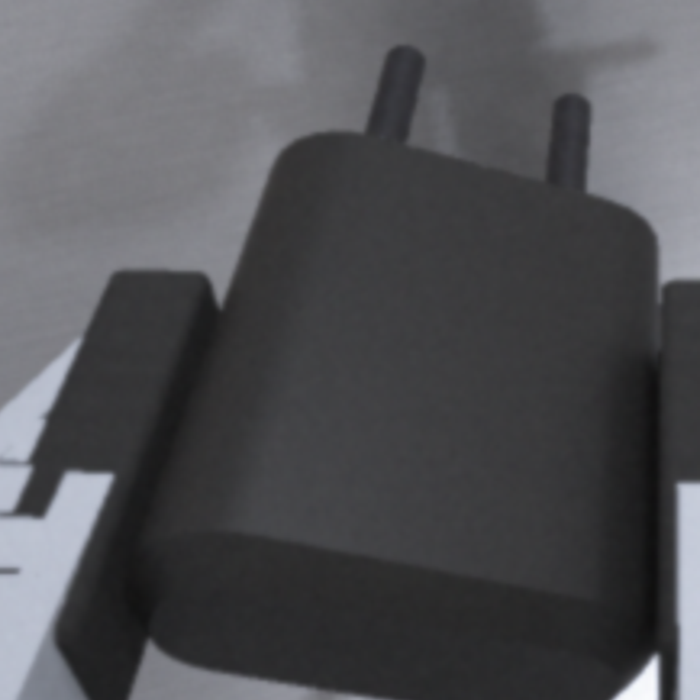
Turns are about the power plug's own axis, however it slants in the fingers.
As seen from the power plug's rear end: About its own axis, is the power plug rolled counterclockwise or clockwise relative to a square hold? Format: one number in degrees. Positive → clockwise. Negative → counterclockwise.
20
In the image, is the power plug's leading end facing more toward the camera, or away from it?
away
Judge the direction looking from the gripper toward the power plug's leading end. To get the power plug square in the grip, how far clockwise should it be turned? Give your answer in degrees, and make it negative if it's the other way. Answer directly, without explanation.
-20
